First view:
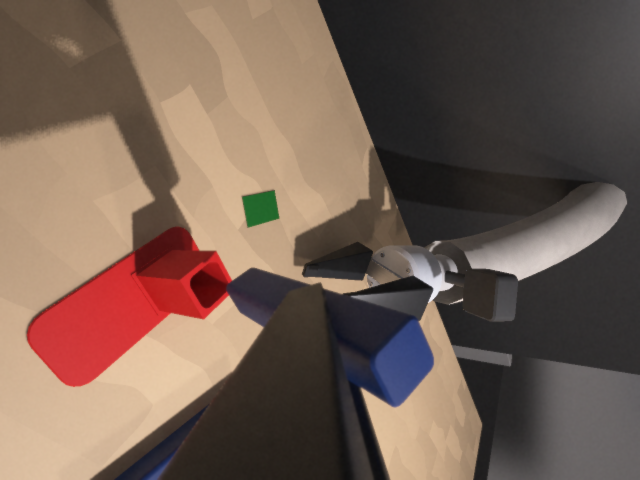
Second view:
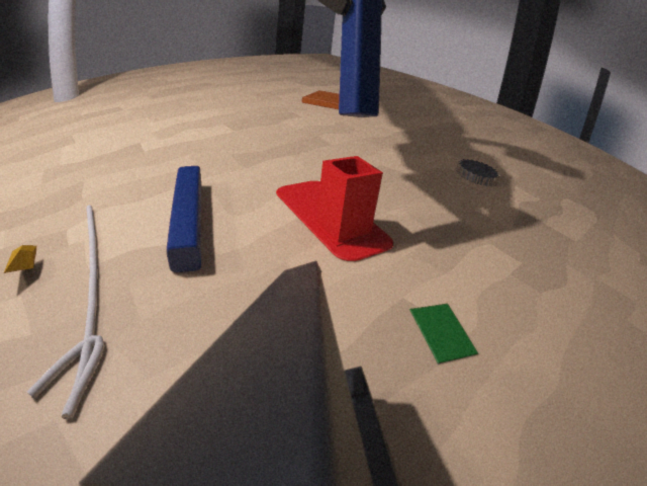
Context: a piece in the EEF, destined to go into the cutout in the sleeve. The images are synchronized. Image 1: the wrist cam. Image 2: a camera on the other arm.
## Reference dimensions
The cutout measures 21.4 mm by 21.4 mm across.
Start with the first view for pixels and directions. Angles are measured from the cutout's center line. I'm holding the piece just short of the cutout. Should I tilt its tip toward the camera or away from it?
Toward the camera.
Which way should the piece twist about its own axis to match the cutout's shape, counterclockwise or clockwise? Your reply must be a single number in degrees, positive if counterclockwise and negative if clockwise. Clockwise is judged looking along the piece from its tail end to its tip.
0
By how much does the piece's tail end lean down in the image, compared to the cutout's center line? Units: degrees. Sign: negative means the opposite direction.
7
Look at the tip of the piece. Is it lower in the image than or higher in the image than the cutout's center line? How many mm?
Lower, 1.0 mm
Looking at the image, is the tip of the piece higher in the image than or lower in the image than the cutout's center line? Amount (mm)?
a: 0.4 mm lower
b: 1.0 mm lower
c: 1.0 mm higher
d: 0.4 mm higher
b
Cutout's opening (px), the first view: (210, 284)
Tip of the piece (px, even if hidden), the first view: (248, 290)
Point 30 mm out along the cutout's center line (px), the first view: (246, 288)
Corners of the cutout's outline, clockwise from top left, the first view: (186, 281), (215, 257), (231, 287), (205, 312)
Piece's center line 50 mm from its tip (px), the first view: (296, 312)
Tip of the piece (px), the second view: (358, 115)
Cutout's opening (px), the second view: (352, 166)
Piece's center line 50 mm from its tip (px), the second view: (361, 34)
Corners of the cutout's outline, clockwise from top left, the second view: (328, 161), (356, 157), (376, 171), (348, 175)
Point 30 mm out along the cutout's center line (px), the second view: (359, 120)
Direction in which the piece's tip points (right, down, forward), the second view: [-0.04, 0.96, 0.26]
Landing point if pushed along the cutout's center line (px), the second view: (351, 165)
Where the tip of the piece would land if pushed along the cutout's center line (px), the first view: (208, 286)
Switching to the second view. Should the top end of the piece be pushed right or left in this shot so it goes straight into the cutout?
Right.
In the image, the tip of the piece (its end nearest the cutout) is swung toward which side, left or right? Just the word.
right
